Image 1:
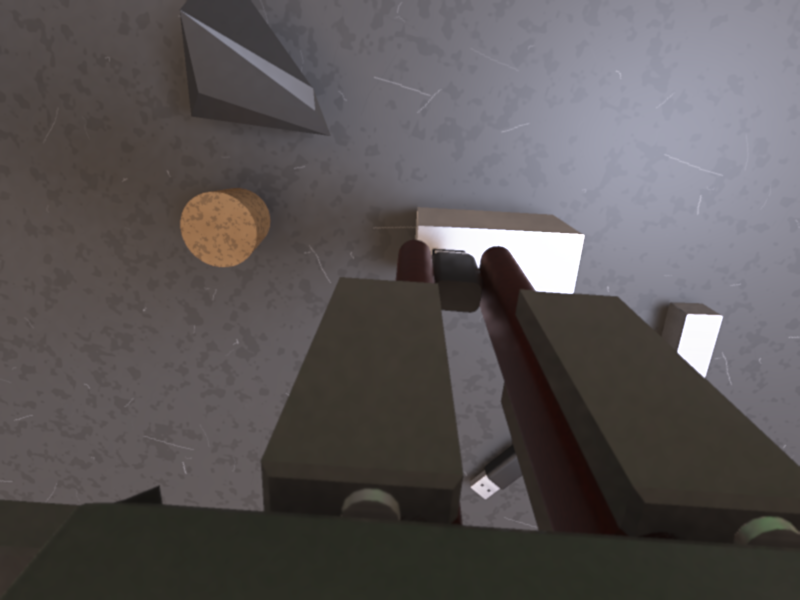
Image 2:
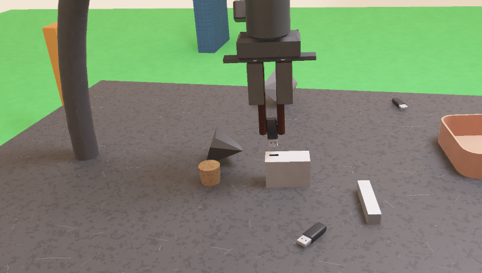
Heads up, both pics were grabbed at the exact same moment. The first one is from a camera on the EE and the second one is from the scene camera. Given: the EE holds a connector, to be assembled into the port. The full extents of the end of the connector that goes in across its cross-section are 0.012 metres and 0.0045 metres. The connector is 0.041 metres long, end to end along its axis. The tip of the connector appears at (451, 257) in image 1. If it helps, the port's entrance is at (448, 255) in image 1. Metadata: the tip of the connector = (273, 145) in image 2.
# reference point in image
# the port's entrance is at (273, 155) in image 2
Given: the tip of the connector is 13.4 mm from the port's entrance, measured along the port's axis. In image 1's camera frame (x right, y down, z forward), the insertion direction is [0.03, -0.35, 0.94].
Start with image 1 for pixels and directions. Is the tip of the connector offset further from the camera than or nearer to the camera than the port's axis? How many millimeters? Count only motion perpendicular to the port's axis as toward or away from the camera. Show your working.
Image 1: tip at (451, 257), port at (448, 255)
Image 2: tip at (273, 145), port at (273, 155)
Let g be the gap along the axis, d the offset away from image 1's camera, and s the offset to the right in image 1
s ≈ 1.0 mm
In image 1 it looks 0.9 mm out along the axis: 0.27 g + 0.96 d - 0.01 s = 0.9
In image 2 it looks 13.1 mm out along the axis: 0.87 g - 0.47 d + 0.15 s = 13.1
Solving: g = 13.4 mm, d = -2.8 mm
Answer: nearer, 2.8 mm
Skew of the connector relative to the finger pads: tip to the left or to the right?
right
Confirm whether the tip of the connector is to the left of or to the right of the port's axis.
right
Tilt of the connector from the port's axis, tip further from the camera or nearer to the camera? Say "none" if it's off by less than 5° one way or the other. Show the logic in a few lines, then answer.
If it were straight, the connector would be seen about 16° from end-on
It's seen about 15° from end-on
Its rear end leans 16 - 15 = 1° nearer to the camera, so its tip points further from the camera
Answer: none
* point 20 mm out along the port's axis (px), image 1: (452, 271)
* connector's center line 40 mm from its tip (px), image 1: (457, 295)
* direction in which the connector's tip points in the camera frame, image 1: [0.06, -0.34, 0.94]
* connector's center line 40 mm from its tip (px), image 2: (271, 119)
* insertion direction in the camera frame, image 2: [0.06, 0.89, 0.45]
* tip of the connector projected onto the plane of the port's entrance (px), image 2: (273, 154)
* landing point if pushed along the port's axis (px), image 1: (448, 248)
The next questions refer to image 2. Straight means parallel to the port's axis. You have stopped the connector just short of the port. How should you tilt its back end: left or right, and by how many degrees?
Right, 2°
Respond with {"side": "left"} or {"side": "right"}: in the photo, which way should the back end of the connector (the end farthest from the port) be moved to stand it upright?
{"side": "right"}
